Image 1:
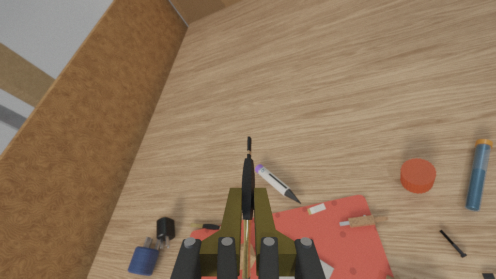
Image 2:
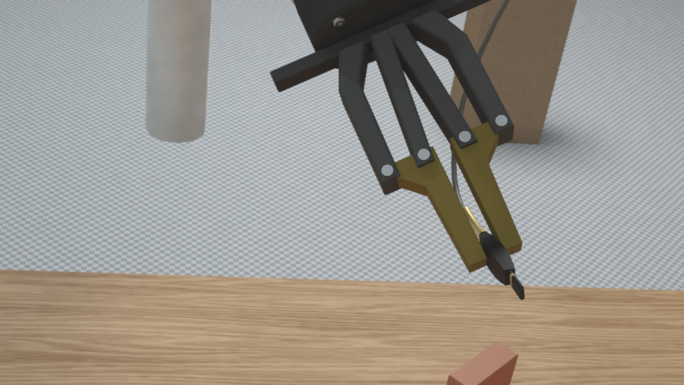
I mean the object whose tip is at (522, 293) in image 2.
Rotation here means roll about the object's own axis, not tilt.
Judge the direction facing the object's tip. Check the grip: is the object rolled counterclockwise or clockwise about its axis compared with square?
clockwise
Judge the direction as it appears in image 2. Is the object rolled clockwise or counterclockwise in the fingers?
clockwise
